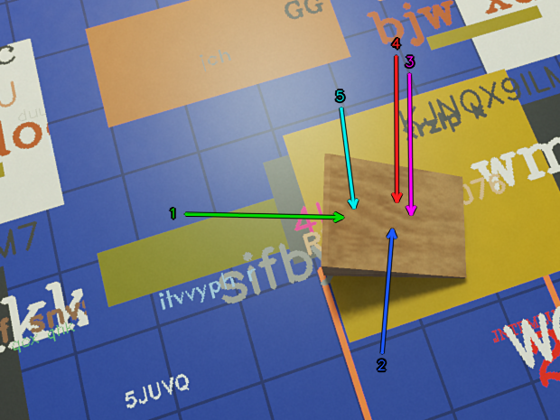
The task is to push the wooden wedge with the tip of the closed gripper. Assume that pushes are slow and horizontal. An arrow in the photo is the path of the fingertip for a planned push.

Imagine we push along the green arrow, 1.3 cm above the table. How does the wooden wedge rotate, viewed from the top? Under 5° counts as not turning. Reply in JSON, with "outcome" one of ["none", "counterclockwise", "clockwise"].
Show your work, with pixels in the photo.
The push goes from (186, 214) to (342, 217).
In the photo, it goes mostly right.
The center of mass is at (377, 220).
The push's line passes through the center of mass.
Pushing right, through the center of mass, slides it with almost no turn.
Answer: {"outcome": "none"}
